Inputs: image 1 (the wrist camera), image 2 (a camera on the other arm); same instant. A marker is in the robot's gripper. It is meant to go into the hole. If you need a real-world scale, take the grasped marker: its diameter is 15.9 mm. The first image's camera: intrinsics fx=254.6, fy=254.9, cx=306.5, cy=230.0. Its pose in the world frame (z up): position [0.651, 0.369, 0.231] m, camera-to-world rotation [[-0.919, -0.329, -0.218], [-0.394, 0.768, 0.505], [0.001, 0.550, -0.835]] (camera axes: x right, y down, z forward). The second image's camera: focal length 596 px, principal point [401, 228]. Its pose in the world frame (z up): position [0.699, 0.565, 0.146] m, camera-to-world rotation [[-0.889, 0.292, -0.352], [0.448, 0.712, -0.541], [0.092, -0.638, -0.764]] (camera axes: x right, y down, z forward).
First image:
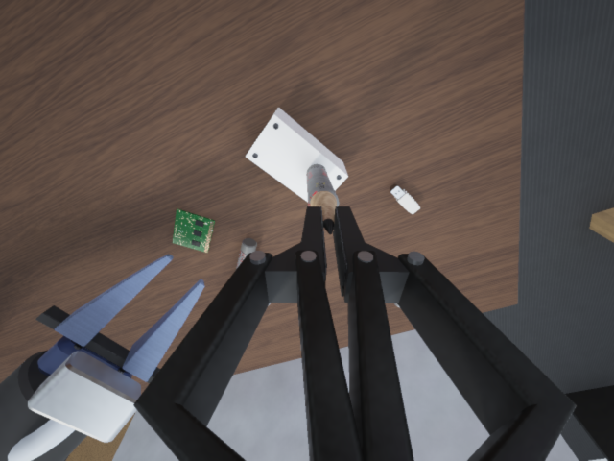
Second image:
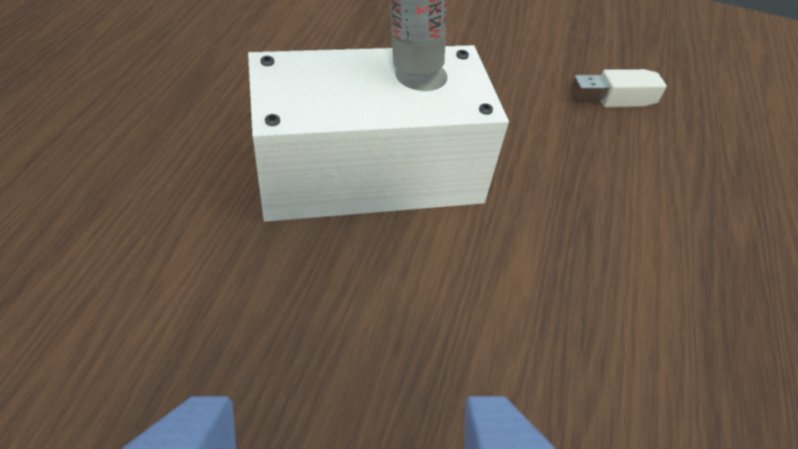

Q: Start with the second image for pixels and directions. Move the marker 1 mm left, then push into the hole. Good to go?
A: Not yet. That move goes the wrong way. Tilt the marker's back end 7.7° right and 6.1° closer to the camera, pivoting on its leading end. Shift the marker 1 mm right. Then push it straight in.
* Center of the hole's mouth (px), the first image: [316, 174]
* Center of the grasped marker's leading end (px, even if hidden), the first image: [316, 174]
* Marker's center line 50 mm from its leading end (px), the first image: [320, 190]
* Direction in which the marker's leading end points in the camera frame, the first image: [-0.01, -0.40, 0.92]
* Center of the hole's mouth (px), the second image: [421, 74]
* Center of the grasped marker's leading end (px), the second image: [419, 64]
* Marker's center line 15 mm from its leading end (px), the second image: [418, 16]
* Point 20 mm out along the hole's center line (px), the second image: [429, 15]
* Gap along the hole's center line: 3 mm
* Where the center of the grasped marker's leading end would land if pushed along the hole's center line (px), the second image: [417, 73]
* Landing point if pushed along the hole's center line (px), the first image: [316, 172]
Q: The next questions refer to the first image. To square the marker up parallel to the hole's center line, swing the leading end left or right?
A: Right
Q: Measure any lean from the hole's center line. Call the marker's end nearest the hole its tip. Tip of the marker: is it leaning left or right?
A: Left.
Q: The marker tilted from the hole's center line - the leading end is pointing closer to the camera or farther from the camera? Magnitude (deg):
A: Farther, 9.6°
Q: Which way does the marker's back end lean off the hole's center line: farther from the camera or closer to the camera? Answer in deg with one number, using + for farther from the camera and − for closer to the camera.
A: -9.6
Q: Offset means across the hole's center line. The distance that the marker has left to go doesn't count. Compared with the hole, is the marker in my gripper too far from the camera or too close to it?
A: It's too close to the camera.
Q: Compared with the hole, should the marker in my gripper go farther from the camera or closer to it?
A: It should go farther from the camera.
